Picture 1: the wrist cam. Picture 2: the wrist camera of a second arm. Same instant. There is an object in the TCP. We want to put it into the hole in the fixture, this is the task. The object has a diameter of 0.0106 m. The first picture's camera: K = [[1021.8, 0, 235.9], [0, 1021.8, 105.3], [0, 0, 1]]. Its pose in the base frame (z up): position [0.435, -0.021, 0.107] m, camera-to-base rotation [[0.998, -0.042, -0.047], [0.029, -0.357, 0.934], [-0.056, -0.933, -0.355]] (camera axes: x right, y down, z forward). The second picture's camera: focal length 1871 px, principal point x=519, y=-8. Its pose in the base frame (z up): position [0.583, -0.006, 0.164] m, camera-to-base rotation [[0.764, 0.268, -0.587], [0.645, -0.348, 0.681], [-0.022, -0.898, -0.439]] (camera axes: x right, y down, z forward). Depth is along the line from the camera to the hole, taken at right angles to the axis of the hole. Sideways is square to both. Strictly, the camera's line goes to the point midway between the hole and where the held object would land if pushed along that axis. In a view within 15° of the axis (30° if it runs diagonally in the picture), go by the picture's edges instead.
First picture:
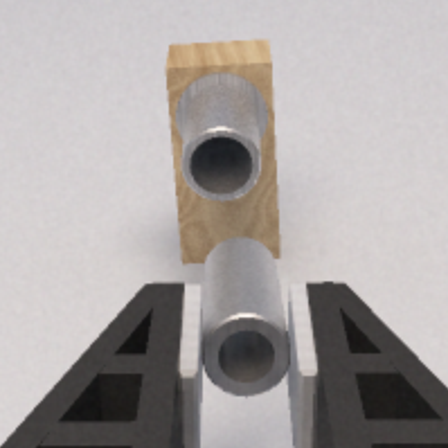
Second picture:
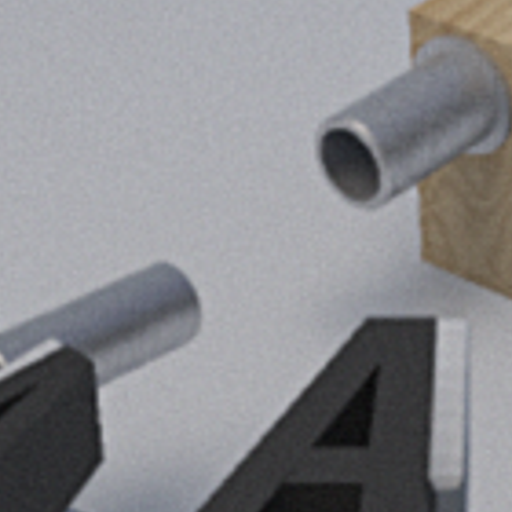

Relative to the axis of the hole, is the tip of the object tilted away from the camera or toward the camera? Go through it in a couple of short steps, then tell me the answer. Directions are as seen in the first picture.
Tip at x=240, y=272
20 mm back along its center line: x=244, y=330
If it were straight, that would be at x=242, y=352
The difference has a component of 21.3 px toward the camera
At about 6.79 px/mm, that's 21.3 / 6.79 = 3.1 mm
Its back end leans asin(3.1 / 20) = 9° that way, so its tip points away from the camera
Answer: Away

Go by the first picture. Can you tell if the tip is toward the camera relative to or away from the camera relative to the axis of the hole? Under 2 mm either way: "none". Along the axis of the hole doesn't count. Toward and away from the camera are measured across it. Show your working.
The first picture: tip at x=240, y=272, hole at x=221, y=165
The second picture: tip at x=171, y=303, hole at x=350, y=164
Let g be the gap along the axis, d the offset away from the first picture's camera, and s the offset to the right in the first picture
s ≈ 2.9 mm
In the first picture it looks 15.3 mm out along the axis: 0.41 g + 0.91 d - 0.02 s = 15.3
In the second picture it looks 27.1 mm out along the axis: 0.79 g + 0.42 d - 0.44 s = 27.1
Solving: g = 35.4 mm, d = 0.9 mm
Answer: none

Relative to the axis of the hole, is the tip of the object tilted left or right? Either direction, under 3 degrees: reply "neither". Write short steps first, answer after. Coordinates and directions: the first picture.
Tip at x=240, y=272
20 mm back along its center line: x=244, y=330
If it were straight, that would be at x=242, y=352
The difference has a component of 2.4 px right
At about 7.95 px/mm, that's 2.4 / 7.95 = 0.3 mm
Its back end leans asin(0.3 / 20) = 1° that way, so its tip points left
Answer: neither
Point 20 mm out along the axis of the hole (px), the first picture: x=220, y=217
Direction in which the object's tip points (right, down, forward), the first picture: [-0.02, -0.20, 0.98]
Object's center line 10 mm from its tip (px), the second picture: x=108, y=332
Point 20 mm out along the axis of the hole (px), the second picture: x=243, y=231
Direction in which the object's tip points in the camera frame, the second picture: [0.59, -0.22, 0.78]
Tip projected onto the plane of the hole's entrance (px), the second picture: x=366, y=178
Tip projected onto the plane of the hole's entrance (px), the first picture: x=237, y=171

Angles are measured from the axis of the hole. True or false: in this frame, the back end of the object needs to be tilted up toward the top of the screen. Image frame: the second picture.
False

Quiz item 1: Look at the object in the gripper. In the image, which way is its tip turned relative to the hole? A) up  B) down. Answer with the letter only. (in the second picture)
B
